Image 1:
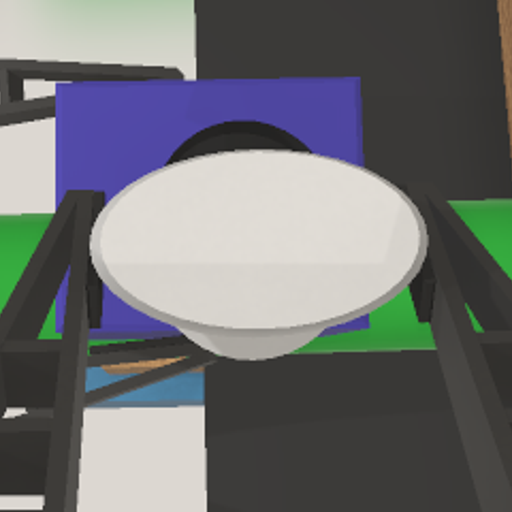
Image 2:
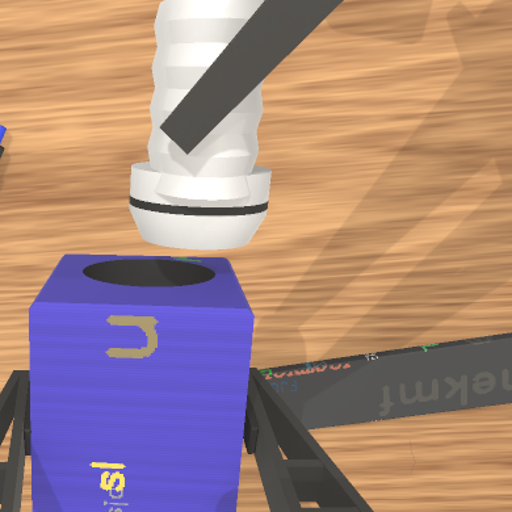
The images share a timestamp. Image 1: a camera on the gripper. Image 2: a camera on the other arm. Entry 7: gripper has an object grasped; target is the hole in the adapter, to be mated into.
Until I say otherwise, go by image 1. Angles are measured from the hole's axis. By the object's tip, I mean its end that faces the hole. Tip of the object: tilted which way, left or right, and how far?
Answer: 2° to the right
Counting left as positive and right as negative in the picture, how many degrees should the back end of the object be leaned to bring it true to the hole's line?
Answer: -2°
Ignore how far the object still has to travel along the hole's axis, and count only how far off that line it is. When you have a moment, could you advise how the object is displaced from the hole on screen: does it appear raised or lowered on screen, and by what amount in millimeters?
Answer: Lowered, 7.8 mm
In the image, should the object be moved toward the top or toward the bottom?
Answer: Top
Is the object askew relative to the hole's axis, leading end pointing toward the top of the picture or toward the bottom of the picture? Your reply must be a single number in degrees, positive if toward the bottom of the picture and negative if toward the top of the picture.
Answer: -1
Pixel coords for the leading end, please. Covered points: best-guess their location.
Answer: [247, 264]
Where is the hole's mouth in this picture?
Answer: [243, 208]
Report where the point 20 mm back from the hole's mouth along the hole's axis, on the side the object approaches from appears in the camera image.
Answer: [252, 186]
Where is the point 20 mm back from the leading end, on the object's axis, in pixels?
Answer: [252, 252]
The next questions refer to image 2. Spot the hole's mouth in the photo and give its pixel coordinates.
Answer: [148, 271]
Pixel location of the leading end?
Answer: [194, 238]
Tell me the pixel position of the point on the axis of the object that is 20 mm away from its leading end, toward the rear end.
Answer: [204, 117]
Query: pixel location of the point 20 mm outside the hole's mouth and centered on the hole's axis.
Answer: [153, 154]
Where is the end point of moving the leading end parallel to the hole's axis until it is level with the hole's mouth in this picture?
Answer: [192, 273]
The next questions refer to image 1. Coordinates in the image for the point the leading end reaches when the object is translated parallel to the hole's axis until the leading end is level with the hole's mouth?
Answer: [244, 268]
